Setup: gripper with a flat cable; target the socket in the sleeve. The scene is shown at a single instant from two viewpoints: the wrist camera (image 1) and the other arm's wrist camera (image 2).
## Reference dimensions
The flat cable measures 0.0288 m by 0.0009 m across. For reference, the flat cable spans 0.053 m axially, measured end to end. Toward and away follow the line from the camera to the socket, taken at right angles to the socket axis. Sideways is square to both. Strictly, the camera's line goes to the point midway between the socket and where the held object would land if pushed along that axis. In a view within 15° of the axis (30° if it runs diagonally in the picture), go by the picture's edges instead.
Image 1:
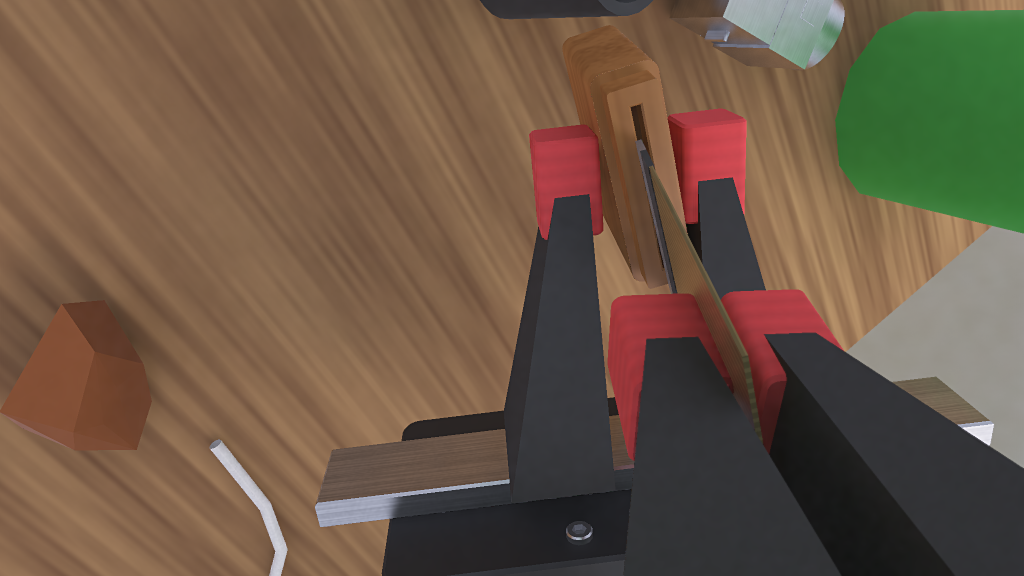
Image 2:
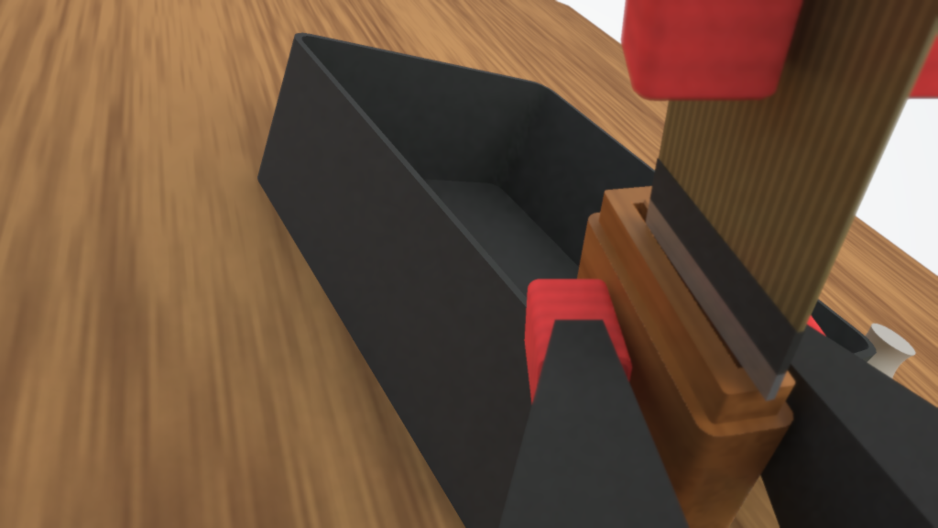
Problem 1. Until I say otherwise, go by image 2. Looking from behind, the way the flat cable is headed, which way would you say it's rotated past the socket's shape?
Counterclockwise.
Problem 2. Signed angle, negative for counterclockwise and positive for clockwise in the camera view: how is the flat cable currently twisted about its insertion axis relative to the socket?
-2°
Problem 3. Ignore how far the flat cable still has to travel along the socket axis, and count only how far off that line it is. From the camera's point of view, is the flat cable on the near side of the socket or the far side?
The near side.
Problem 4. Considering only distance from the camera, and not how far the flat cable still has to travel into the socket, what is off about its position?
It is too close to the camera
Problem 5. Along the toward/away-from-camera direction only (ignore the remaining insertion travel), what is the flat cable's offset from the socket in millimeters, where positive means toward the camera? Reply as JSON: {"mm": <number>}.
{"mm": 4.1}
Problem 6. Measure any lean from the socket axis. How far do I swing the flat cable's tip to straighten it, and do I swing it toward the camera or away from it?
3°, toward the camera
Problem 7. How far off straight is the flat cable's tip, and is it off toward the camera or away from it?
3°, away from the camera
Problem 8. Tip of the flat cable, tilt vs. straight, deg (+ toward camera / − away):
-3°
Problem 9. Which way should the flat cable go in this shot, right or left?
It should go left.
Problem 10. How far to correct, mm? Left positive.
2.7 mm
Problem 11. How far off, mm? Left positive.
-2.7 mm
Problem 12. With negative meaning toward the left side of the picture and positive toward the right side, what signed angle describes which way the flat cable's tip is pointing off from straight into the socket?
+3°
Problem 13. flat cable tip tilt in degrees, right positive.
3
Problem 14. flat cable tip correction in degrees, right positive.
-3
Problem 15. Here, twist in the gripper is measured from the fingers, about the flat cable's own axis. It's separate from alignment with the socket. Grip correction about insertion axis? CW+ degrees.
+16°
